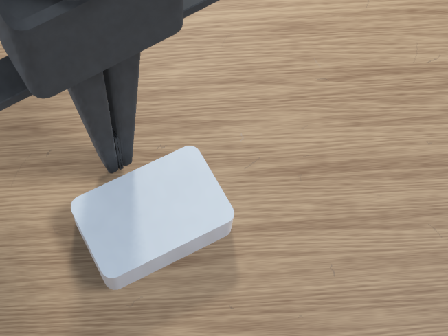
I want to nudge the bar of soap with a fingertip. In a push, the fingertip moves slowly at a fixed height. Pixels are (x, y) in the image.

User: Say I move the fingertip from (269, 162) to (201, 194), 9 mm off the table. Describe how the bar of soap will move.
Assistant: It slides along with almost no turn.
